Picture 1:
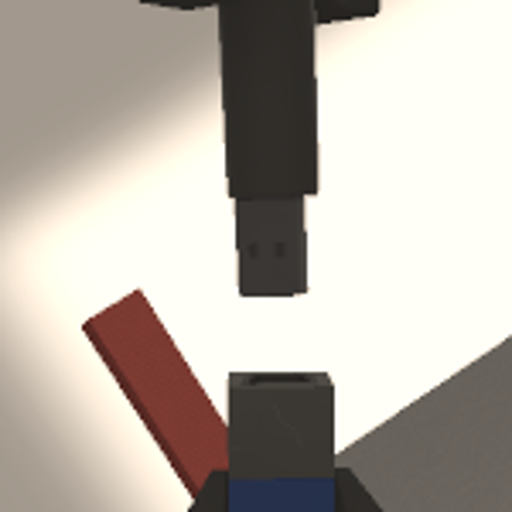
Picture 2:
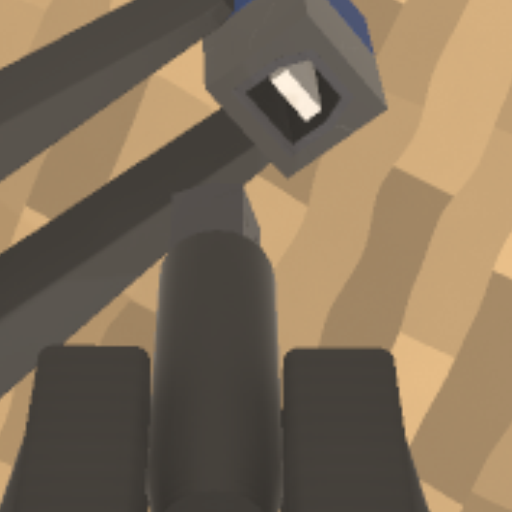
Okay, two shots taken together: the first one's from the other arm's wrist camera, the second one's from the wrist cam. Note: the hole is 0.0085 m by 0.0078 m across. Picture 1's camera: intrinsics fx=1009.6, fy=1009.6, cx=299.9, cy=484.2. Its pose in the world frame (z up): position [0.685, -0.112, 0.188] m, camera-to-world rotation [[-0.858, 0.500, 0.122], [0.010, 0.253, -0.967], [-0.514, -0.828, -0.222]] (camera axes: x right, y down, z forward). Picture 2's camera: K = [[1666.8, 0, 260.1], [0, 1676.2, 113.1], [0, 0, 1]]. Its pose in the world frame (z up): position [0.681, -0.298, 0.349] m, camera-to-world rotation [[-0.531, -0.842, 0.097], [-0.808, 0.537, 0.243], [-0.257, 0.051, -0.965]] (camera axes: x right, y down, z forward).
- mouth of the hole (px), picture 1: (279, 379)
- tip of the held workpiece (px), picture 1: (277, 293)
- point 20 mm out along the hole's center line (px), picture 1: (278, 236)
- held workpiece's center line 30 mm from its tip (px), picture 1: (267, 44)
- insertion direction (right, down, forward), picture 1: [0.00, 0.97, 0.25]
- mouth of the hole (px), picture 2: (297, 99)
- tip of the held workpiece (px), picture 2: (218, 214)
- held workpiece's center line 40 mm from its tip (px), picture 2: (215, 462)
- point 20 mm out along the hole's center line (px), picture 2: (311, 193)
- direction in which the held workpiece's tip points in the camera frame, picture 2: [-0.02, -0.47, 0.88]
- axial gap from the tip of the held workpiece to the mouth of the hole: 13 mm
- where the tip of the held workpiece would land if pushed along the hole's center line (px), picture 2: (215, 153)
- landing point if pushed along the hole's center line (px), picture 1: (278, 391)
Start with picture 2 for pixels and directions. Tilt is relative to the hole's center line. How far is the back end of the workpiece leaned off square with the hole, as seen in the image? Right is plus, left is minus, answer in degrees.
-2°
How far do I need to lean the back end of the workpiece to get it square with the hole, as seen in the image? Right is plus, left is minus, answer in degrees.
2°
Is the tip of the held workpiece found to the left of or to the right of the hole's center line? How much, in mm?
left, 10 mm
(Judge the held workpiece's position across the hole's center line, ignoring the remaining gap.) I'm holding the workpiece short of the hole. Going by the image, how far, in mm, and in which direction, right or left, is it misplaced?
10 mm, left
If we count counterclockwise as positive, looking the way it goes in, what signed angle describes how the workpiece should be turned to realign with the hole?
19°
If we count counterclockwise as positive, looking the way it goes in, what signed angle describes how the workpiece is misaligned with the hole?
-19°
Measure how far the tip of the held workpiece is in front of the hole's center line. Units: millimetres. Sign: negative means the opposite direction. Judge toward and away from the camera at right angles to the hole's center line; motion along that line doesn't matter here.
-6
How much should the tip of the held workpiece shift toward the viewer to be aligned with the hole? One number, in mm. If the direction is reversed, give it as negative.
6
